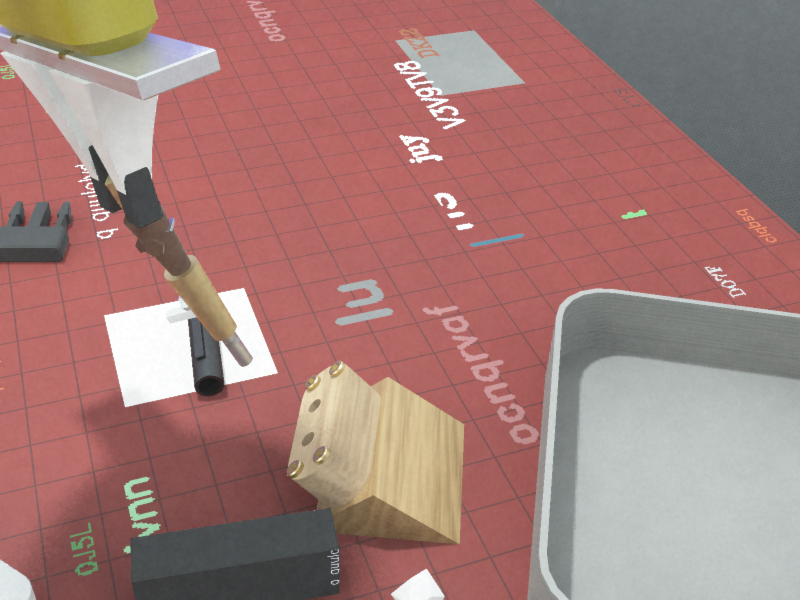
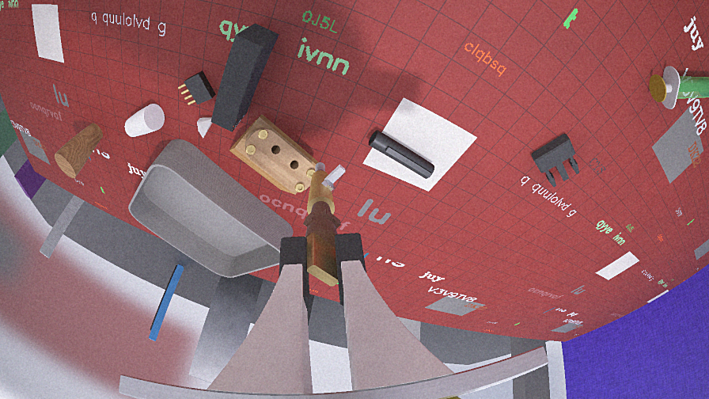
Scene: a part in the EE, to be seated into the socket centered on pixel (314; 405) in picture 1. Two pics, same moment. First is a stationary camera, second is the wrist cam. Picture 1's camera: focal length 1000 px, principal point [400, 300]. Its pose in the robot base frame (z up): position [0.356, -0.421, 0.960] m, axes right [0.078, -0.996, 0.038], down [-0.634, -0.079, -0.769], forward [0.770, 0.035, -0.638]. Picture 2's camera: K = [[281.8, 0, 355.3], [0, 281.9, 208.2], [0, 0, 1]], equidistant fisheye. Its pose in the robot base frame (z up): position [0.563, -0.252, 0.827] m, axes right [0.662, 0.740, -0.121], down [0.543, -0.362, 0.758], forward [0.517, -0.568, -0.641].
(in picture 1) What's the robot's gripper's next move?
Tilt the part's rear end 12° toward the bottom of the picture and 16° further from the camera, pivoting on its tip. Move the part 4 mm toward the top of the picture and 10 mm nearer to the camera. Then slide it straight in.
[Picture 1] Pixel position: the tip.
[246, 361]
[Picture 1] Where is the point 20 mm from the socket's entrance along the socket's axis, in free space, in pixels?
[277, 374]
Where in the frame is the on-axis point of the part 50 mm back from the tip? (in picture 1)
[178, 265]
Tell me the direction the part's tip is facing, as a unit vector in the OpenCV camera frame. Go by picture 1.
[0.35, 0.68, 0.64]
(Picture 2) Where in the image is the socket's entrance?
[294, 164]
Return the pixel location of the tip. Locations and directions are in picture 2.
[320, 166]
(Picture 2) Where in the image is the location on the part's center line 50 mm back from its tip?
[320, 210]
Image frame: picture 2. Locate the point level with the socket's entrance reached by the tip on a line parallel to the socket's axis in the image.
[308, 159]
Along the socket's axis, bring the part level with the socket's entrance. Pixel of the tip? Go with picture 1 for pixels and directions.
[299, 406]
